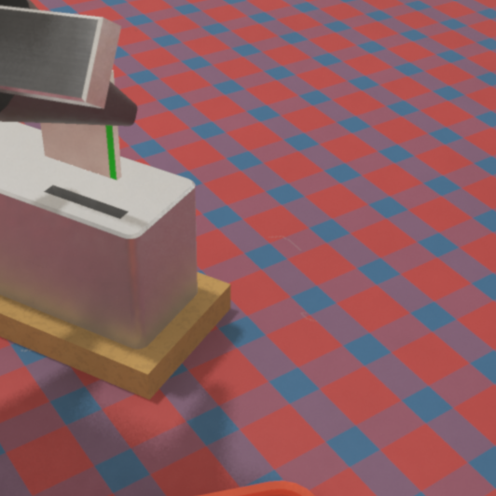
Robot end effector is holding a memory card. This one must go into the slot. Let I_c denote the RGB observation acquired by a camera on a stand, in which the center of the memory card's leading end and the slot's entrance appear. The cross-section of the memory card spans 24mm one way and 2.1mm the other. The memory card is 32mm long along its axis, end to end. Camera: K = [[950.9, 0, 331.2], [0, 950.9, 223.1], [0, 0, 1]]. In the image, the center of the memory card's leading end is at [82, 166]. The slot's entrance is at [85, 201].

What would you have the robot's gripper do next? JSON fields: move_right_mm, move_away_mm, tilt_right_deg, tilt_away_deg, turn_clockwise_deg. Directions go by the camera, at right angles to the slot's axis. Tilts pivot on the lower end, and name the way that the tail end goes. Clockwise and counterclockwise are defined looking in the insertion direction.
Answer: {"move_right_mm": -0.2, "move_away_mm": 0.1, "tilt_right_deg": 0, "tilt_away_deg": 0, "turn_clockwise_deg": 0}
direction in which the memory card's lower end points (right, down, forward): [-0.06, 0.81, 0.58]
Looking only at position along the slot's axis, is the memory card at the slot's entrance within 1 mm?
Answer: no
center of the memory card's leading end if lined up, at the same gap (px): [82, 166]
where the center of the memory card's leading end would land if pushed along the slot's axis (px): [86, 201]
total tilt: 0°
